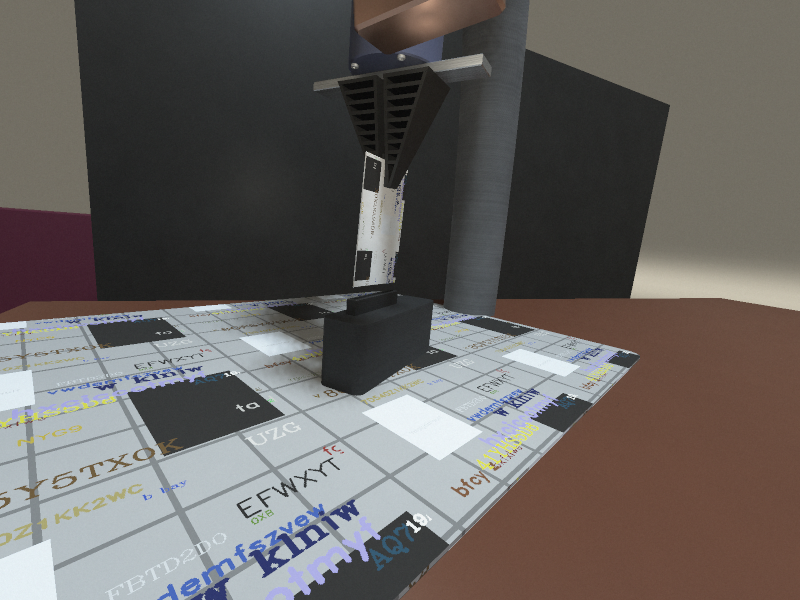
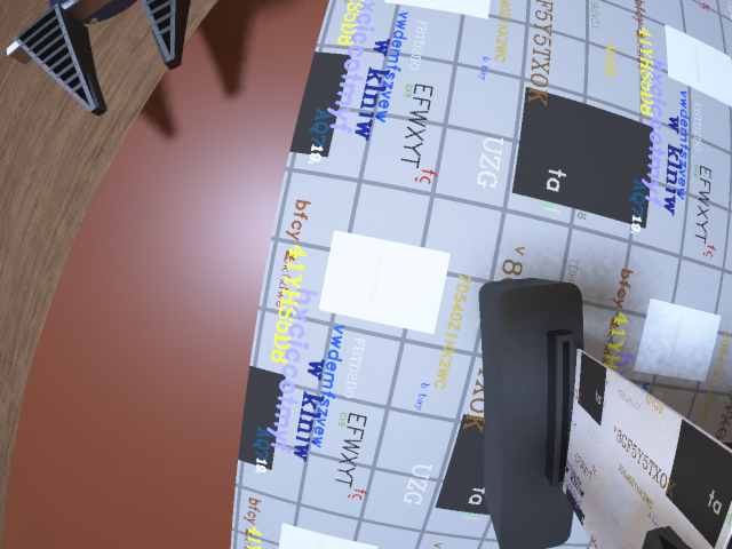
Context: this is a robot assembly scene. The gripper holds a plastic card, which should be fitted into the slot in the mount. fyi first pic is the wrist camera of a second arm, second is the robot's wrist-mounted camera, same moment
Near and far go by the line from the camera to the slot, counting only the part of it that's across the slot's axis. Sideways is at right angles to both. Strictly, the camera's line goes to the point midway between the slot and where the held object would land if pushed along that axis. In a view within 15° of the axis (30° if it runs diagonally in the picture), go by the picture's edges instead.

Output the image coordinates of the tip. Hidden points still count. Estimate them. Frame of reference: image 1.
(375, 284)
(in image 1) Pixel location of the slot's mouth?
(374, 294)
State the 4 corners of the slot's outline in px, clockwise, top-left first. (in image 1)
(351, 298), (391, 289), (394, 290), (354, 299)
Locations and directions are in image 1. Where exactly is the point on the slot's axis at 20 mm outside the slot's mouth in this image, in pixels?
(376, 267)
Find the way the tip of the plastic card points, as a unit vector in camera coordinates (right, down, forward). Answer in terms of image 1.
[-0.12, 0.98, 0.18]
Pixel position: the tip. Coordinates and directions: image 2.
(572, 423)
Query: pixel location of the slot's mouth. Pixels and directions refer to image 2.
(565, 415)
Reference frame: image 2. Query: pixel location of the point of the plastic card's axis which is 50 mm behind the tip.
(633, 499)
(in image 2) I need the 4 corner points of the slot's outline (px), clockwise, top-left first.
(562, 341), (569, 340), (564, 480), (558, 482)
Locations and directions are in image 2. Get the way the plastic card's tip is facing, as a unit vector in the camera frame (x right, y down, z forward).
[0.14, -0.05, 0.99]
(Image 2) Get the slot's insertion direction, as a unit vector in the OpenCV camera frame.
[0.11, -0.03, 0.99]
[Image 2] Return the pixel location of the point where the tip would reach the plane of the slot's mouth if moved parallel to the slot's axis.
(565, 416)
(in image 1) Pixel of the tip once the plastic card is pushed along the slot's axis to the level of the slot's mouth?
(374, 294)
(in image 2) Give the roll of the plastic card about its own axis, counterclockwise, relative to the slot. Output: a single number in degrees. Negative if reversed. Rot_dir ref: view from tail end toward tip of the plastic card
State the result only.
-3.1
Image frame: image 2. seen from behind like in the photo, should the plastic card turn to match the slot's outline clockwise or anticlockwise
anticlockwise
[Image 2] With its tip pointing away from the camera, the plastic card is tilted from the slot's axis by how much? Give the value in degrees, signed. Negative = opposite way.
0.3
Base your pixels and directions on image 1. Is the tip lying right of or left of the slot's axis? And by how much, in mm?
0 mm
